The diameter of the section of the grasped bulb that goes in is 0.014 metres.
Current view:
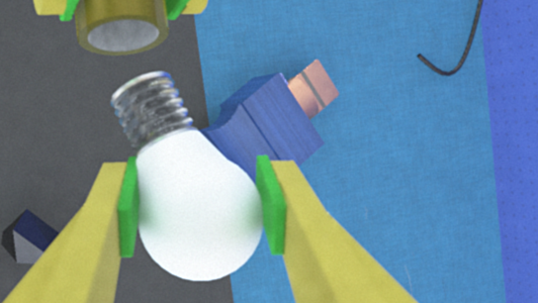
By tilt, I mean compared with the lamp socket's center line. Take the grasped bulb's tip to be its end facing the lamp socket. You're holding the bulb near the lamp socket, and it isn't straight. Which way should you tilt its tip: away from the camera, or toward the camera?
toward
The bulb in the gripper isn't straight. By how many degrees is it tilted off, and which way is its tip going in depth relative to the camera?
2°, tip away from the camera
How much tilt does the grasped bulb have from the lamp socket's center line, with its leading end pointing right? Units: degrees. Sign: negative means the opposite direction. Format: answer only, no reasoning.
-17
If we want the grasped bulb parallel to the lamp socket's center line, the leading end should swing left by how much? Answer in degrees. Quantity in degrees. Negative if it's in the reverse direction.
-17
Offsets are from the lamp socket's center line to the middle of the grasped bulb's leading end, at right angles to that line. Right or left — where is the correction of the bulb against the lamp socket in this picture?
Left
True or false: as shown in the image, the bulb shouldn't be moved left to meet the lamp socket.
False
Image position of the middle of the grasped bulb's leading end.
[140, 88]
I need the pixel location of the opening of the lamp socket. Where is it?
[123, 36]
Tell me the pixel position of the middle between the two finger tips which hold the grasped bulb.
[198, 176]
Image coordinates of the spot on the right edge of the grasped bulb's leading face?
[169, 75]
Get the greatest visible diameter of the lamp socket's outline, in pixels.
71 px
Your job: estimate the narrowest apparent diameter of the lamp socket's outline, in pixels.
31 px
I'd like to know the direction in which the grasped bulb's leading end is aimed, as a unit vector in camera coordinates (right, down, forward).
[-0.42, -0.89, 0.20]
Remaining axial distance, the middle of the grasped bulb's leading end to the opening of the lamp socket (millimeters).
12 mm
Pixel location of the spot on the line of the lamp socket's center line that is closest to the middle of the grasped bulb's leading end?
[129, 89]
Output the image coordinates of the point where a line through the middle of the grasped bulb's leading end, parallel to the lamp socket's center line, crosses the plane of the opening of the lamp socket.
[133, 34]
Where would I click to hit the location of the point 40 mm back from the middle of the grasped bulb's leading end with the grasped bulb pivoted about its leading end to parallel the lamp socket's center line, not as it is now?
[163, 283]
